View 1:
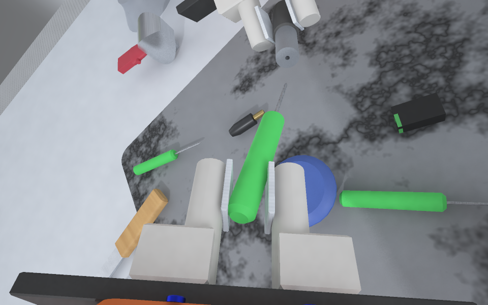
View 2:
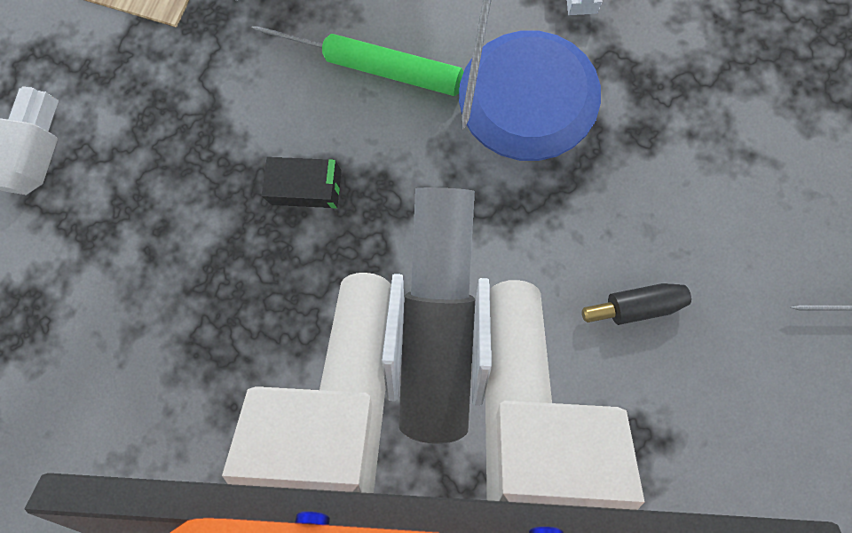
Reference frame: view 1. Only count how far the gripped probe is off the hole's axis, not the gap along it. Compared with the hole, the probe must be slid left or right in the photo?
Right
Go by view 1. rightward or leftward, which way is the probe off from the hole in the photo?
leftward
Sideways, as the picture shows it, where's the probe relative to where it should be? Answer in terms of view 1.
Too far left
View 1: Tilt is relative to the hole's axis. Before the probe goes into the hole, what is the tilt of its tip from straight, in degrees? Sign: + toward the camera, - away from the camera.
-9°
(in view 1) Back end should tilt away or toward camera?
away
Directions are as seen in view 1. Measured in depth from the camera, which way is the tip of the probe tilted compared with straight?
Away from the camera
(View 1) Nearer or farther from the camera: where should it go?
nearer
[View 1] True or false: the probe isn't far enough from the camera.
False
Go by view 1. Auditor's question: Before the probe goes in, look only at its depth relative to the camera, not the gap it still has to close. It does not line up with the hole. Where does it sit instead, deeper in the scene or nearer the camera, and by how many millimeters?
Deeper in the scene, 6.1 mm
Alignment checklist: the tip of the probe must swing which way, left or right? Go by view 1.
left
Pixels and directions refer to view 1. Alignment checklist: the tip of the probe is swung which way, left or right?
right
